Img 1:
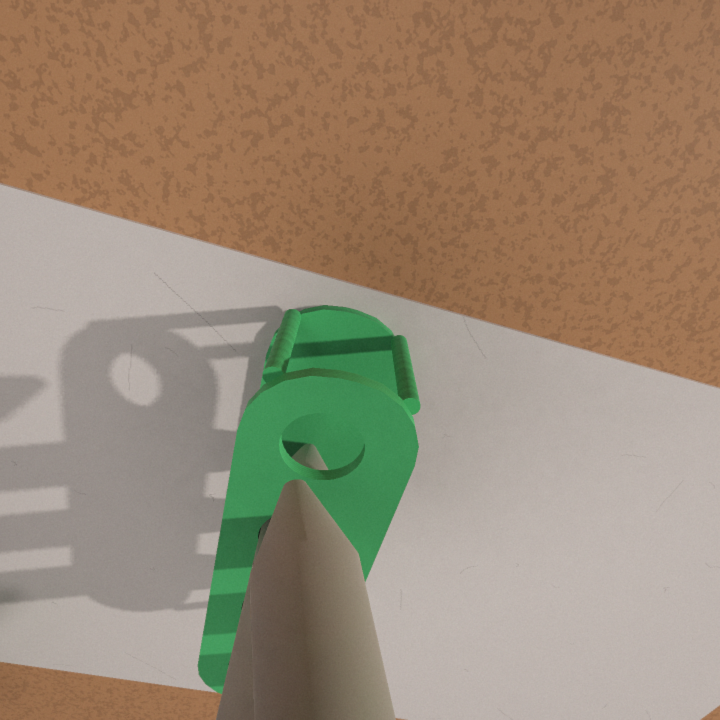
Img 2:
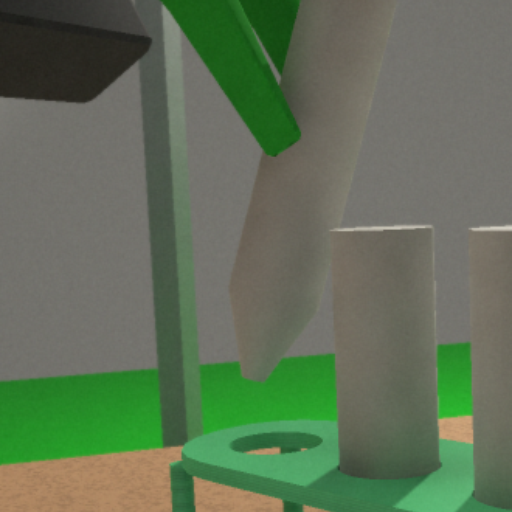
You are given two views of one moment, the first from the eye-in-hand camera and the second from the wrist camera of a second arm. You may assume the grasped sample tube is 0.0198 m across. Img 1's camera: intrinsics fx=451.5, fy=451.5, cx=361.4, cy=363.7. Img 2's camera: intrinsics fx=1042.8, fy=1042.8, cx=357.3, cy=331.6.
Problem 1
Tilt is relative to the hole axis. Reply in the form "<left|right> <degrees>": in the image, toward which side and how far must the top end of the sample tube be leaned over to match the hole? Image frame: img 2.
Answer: left 16.9
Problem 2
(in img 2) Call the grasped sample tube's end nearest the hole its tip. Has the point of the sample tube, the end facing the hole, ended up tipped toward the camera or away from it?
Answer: Toward the camera
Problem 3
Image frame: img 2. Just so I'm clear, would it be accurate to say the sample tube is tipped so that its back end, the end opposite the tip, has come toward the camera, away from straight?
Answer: No
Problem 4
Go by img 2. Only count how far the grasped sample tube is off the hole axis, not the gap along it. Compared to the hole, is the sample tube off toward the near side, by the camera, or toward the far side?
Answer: Toward the near side, 2.7 mm.
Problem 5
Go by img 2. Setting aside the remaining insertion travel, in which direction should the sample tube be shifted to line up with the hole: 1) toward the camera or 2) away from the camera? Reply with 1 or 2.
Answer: 2
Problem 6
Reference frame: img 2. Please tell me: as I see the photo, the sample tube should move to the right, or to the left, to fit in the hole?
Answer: To the right
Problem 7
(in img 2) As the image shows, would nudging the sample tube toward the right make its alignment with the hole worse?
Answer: No
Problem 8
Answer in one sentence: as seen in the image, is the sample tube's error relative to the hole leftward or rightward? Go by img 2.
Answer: Its error is leftward.
